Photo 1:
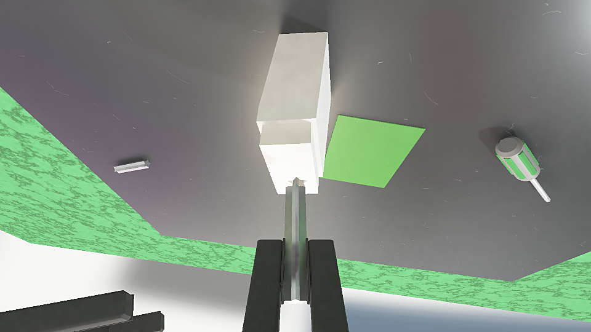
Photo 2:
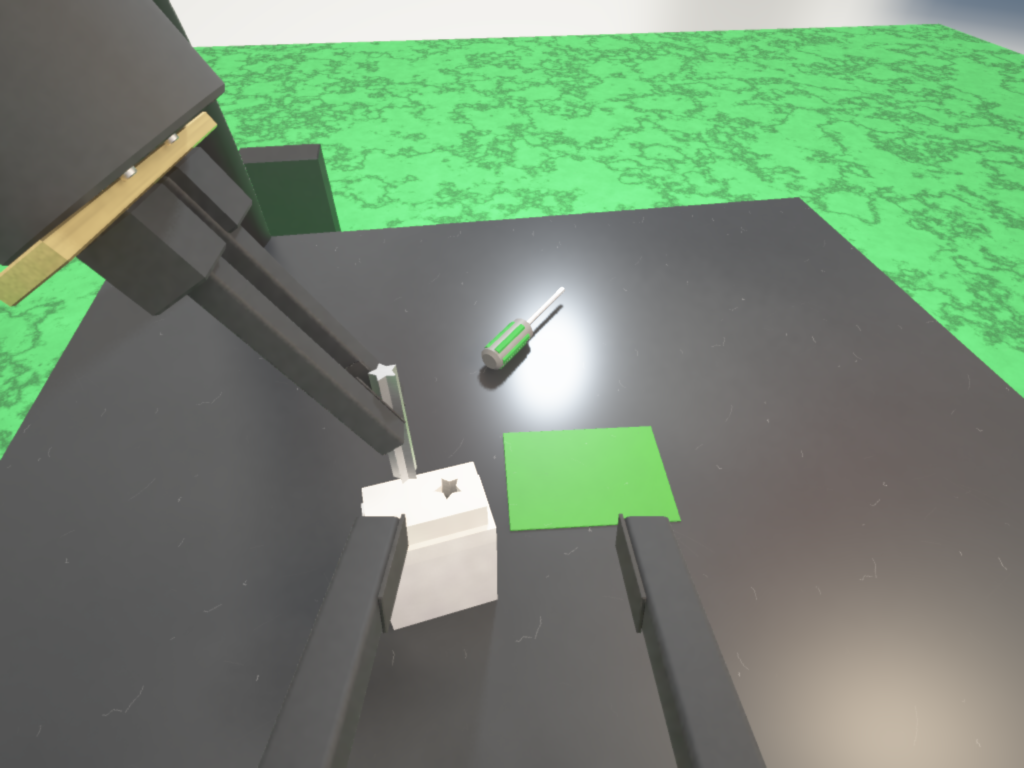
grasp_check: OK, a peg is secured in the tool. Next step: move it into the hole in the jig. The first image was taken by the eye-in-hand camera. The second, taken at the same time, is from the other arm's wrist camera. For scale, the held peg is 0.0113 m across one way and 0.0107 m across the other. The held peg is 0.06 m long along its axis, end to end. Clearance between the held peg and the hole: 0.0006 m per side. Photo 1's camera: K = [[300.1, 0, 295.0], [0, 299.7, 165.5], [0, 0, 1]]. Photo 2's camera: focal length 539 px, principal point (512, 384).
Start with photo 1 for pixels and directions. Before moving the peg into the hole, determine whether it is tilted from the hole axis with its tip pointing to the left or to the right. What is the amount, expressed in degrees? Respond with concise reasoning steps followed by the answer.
Tip at (295, 188)
50 mm back along its center line: (295, 278)
If it were straight, that would be at (290, 279)
The difference has a component of 5.3 px to the right
At about 2.09 px/mm, that's 5.3 / 2.09 = 2.5 mm
Its back end leans asin(2.5 / 50) = 3° that way, so its tip points to the left
Final answer: 3° left
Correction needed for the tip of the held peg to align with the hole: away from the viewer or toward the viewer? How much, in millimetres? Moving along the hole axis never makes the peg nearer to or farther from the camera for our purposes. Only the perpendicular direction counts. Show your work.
Photo 1: tip at (295, 188), hole at (297, 182)
Photo 2: tip at (406, 474), hole at (448, 487)
Let g be the gap along the axis, d the offset away from photo 1's camera, and s the offset to the right in photo 1
s ≈ -1.2 mm
In photo 1 it looks 3.3 mm out along the axis: 0.86 g + 0.51 d = 3.3
In photo 2 it looks -18.2 mm across the axis (right is positive): 1.0 d + 0.07 s = -18.2
Solving: g = 14.6 mm, d = -18.1 mm
Final answer: 18.1 mm away
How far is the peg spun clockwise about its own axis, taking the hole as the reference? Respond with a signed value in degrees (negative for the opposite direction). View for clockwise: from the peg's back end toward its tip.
8
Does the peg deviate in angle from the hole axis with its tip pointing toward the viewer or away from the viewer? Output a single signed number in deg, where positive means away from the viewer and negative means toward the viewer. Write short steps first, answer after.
If it were straight, the peg would be seen about 60° from end-on
It's seen about 60° from end-on
Its back end leans 60 - 60 = 0°
Final answer: 0
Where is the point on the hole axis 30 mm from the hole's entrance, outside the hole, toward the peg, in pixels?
(295, 225)
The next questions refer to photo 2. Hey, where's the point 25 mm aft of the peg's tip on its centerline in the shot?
(397, 435)
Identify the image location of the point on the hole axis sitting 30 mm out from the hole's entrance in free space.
(442, 446)
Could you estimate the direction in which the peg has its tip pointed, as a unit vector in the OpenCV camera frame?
[0.03, 0.78, 0.63]
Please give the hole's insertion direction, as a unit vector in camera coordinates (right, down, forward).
[0.01, 0.75, 0.66]
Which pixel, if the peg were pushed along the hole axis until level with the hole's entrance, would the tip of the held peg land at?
(410, 493)
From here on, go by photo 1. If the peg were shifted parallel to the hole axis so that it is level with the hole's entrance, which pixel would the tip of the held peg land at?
(296, 167)
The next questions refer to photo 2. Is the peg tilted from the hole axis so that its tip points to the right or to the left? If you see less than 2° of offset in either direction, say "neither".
neither
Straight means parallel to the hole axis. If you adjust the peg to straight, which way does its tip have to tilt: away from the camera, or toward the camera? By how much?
Away from the camera, 3 degrees
